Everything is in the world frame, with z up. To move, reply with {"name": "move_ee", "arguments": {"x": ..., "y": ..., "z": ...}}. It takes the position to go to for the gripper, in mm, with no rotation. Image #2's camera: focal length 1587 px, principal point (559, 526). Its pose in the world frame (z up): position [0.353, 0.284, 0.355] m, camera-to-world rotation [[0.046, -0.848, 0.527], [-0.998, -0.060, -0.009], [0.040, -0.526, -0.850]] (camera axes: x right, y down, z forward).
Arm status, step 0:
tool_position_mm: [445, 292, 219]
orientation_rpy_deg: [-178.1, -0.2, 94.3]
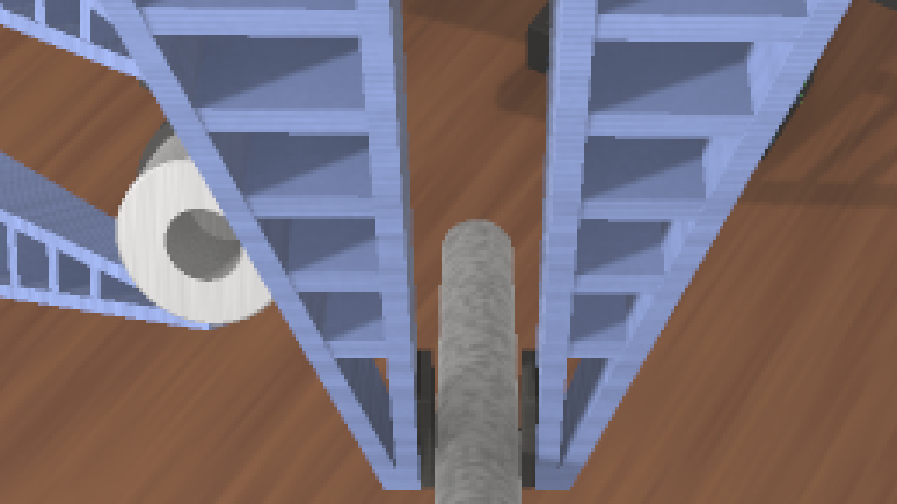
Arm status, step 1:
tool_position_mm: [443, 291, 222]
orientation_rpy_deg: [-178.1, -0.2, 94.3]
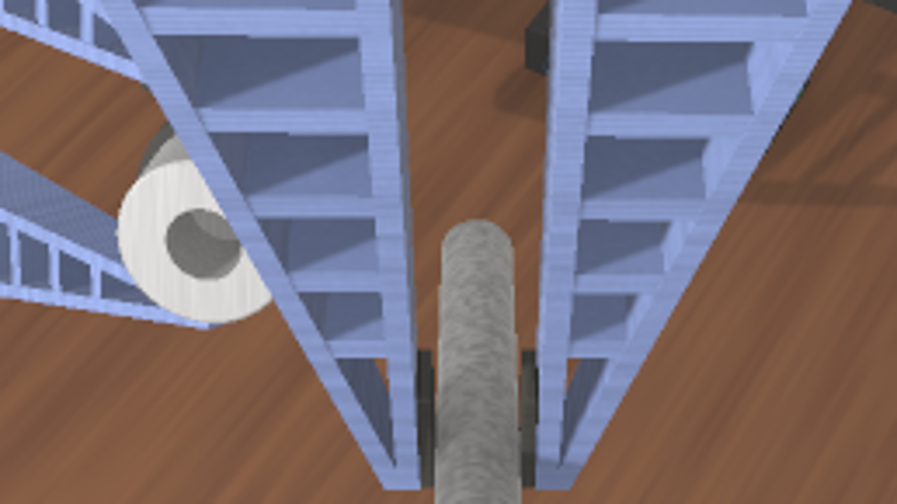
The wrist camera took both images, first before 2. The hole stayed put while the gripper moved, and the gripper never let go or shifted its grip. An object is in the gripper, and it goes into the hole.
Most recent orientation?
[-178.1, -0.2, 94.3]
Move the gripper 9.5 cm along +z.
{"name": "move_ee", "arguments": {"x": 443, "y": 291, "z": 317}}
